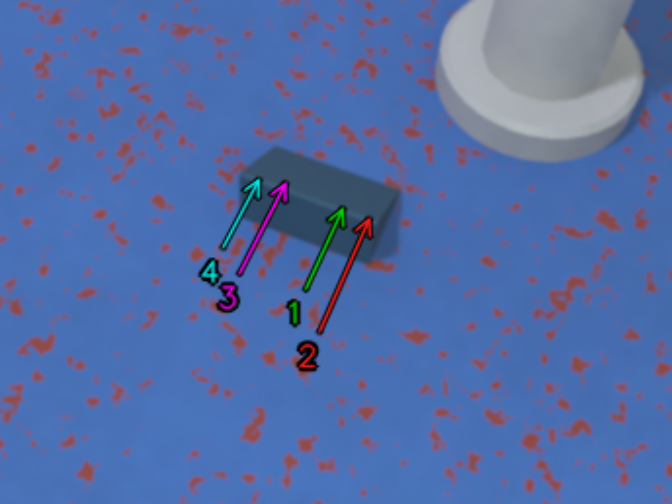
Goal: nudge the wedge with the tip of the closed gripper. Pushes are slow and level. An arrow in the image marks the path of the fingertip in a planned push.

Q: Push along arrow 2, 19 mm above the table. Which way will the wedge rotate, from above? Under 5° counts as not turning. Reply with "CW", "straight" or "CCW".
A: CCW
